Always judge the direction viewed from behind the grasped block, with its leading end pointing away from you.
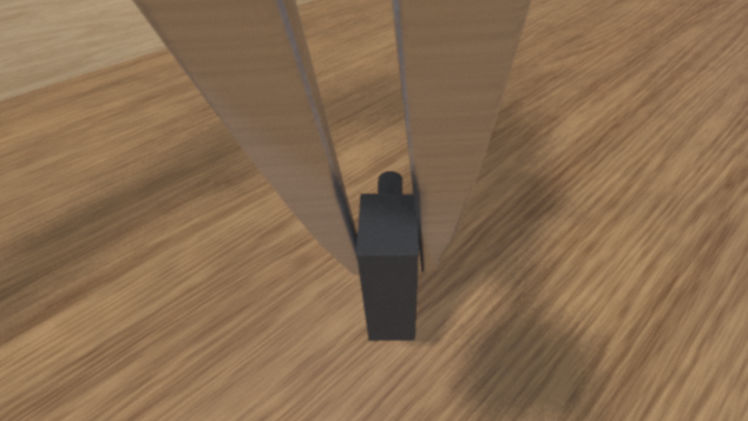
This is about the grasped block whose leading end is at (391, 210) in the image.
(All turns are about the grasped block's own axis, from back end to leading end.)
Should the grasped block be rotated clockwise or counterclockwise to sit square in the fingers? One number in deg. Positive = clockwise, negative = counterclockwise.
-5
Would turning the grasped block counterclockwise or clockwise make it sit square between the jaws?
Counterclockwise
